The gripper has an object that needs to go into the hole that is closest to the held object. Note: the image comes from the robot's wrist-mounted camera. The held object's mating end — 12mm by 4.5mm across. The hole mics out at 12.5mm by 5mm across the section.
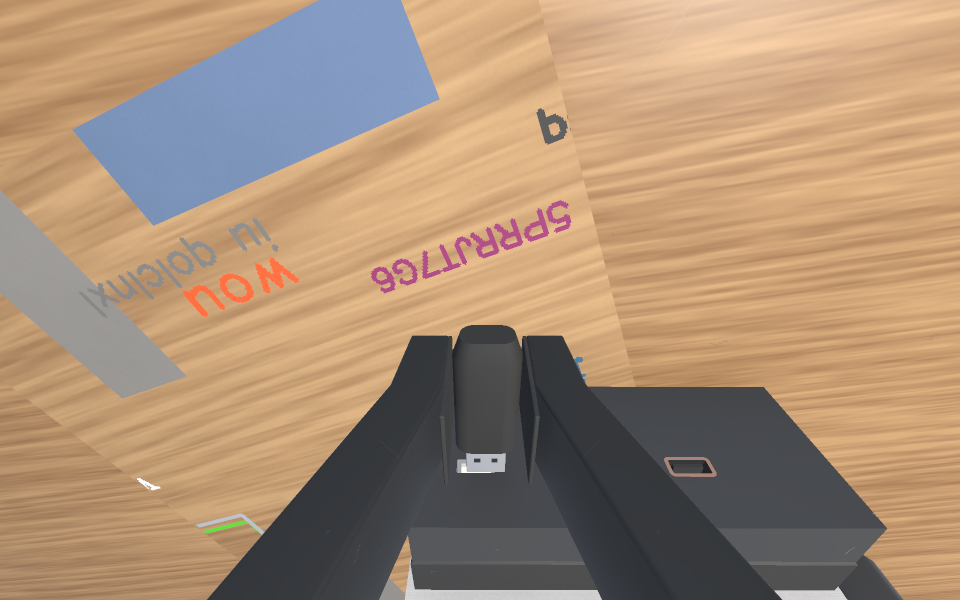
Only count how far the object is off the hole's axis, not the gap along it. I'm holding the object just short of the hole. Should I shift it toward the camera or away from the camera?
I should shift it away from the camera.
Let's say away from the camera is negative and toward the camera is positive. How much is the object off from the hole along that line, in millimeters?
+1 mm
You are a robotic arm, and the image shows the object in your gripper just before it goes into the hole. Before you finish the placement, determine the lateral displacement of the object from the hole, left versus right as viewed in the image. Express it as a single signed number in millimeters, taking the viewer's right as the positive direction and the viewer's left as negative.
+3 mm
